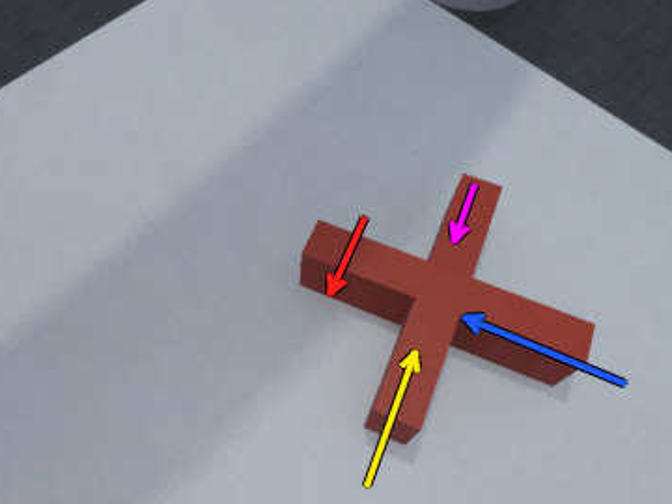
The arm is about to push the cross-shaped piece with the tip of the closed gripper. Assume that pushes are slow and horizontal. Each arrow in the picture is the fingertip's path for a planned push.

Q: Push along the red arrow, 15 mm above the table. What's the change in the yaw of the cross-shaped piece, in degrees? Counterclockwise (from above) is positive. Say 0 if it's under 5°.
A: 25
